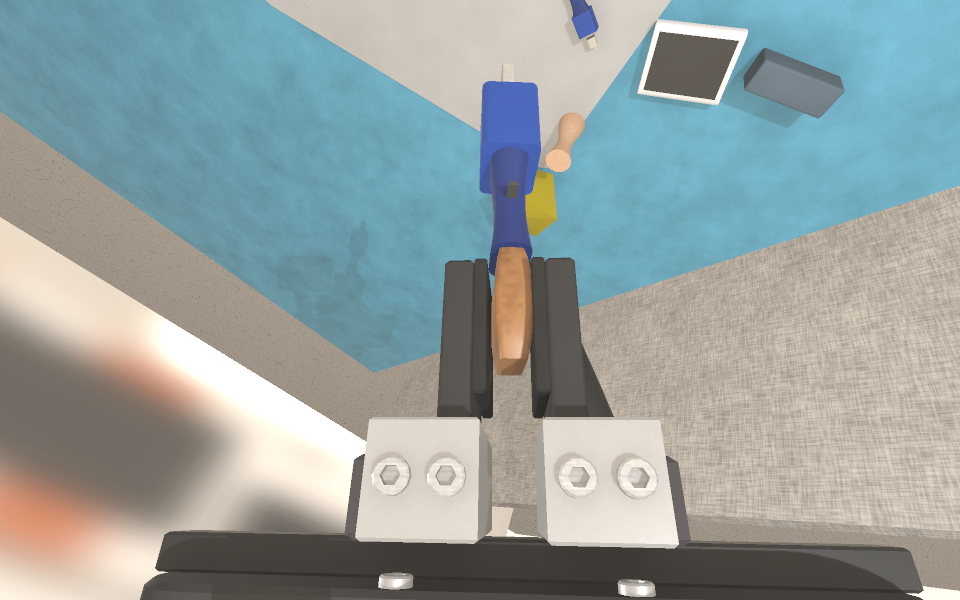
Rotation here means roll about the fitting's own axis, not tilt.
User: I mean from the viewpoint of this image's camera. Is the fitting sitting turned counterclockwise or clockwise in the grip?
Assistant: Clockwise
